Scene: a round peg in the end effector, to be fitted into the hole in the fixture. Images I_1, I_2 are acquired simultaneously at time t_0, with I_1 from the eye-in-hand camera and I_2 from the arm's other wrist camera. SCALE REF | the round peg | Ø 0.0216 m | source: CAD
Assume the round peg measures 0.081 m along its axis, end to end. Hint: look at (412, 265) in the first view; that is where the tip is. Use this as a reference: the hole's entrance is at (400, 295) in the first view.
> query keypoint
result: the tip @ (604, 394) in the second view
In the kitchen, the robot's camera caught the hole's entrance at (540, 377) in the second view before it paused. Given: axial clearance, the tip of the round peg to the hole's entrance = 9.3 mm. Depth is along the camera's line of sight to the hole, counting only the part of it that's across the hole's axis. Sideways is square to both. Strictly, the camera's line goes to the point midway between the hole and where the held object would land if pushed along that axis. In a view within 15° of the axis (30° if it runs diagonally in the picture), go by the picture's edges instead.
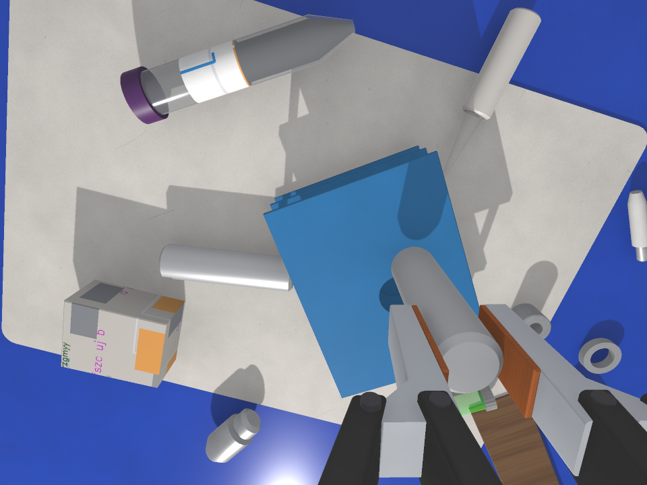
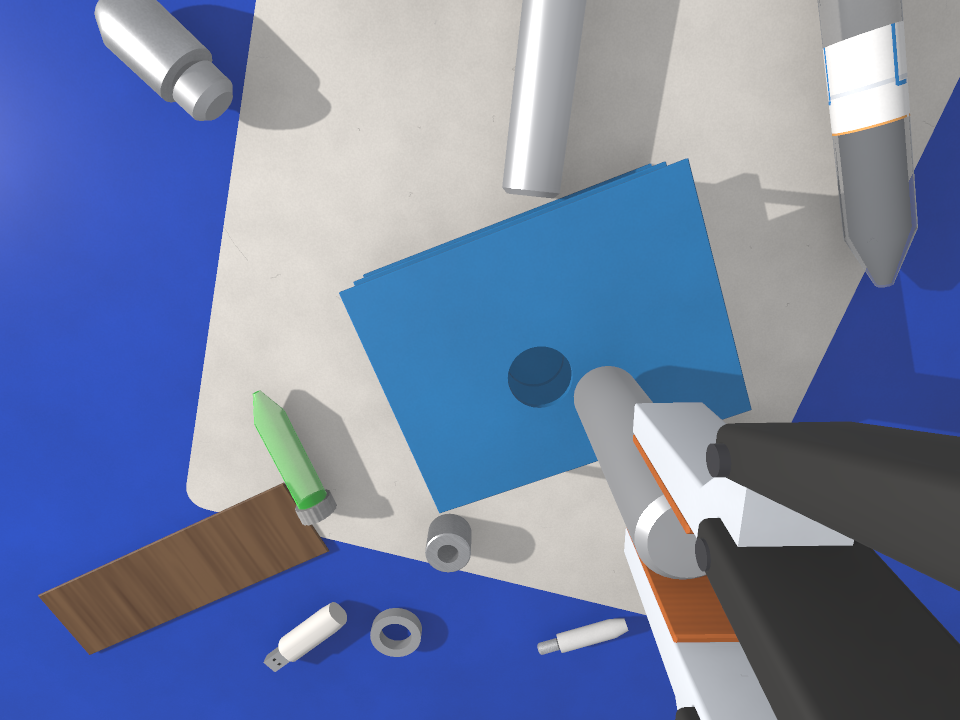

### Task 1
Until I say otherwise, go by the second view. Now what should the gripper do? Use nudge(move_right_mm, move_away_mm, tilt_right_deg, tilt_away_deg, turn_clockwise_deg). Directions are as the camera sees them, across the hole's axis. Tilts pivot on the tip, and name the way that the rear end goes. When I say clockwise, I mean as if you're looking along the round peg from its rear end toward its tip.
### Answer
nudge(-17.7, -11.7, 0, 0, 0)
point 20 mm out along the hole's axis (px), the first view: (407, 313)
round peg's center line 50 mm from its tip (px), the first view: (439, 315)
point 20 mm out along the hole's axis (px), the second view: (546, 398)
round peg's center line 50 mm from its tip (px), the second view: (646, 465)
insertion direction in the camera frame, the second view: [0.00, -0.30, 0.96]
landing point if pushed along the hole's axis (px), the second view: (599, 385)
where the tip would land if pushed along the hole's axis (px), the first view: (408, 259)
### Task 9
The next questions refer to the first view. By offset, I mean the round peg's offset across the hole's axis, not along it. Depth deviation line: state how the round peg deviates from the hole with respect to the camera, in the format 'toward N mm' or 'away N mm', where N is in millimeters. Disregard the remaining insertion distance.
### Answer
toward 17 mm
